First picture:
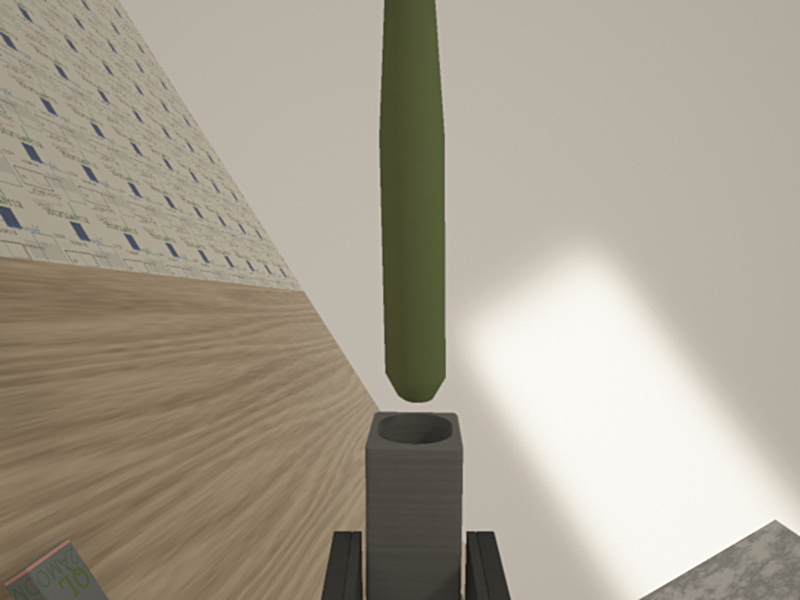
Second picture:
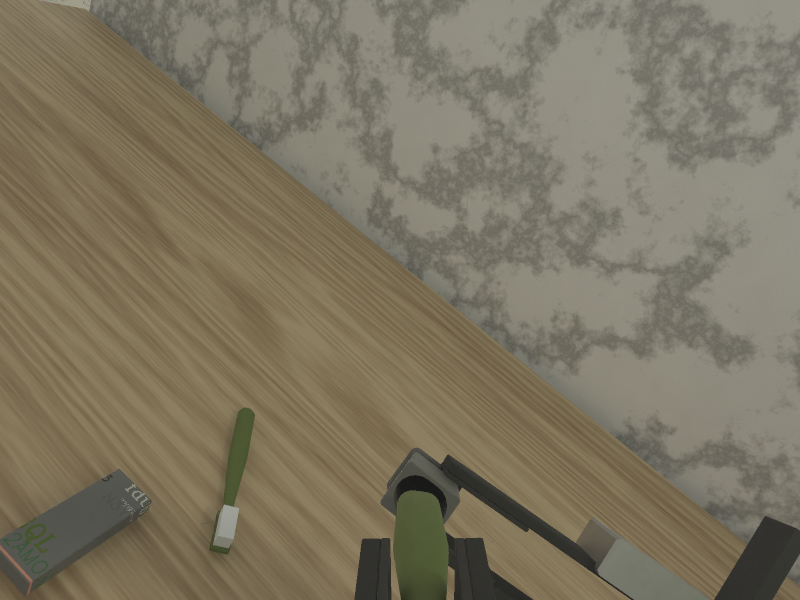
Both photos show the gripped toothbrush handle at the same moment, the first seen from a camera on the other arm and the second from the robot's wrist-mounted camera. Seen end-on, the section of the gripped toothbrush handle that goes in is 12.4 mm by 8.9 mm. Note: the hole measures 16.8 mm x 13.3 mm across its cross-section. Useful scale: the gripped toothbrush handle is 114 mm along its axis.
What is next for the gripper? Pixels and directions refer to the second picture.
Tilt the gripped toothbrush handle's rear end 3° left and 4° up in the image, pivoting on its leading end. Turn it 29° clockwise, as seen from its rear end. Then slide it straight in.
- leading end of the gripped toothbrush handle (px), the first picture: (415, 395)
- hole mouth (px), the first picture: (415, 427)
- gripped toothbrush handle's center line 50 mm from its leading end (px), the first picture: (410, 97)
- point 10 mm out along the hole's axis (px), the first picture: (415, 372)
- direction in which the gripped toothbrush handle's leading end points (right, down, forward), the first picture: [0.02, 0.98, 0.21]
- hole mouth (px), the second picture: (420, 501)
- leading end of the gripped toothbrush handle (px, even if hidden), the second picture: (418, 503)
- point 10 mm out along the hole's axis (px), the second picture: (418, 507)
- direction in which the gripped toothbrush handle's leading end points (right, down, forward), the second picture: [0.01, 0.09, 1.00]
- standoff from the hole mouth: 0.57 cm
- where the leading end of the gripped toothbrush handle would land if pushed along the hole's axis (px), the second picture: (419, 500)
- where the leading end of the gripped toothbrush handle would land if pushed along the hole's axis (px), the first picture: (415, 427)
